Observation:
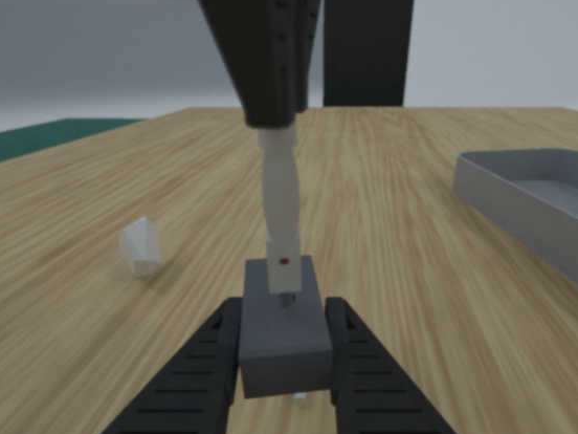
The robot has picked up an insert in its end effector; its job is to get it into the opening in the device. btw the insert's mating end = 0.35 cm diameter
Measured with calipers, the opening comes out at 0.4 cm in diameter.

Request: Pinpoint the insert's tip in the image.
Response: (285, 303)
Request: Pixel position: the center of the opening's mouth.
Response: (288, 297)
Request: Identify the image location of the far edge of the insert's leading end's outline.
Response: (285, 298)
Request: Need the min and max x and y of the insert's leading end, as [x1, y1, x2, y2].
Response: [279, 298, 292, 308]
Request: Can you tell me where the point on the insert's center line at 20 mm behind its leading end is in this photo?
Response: (282, 241)
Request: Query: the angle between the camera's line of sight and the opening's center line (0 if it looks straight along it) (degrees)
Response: 46
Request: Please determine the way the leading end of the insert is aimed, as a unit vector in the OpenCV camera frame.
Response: [0.02, 0.90, 0.44]
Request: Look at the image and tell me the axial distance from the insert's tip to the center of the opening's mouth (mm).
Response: 0.1
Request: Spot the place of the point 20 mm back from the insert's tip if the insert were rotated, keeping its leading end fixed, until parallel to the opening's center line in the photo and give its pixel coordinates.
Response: (282, 241)
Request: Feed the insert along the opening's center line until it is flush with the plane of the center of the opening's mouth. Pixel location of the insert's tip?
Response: (285, 304)
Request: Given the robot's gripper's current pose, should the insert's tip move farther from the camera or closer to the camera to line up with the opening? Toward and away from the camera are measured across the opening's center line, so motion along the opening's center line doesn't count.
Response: farther
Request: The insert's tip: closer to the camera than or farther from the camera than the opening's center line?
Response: closer
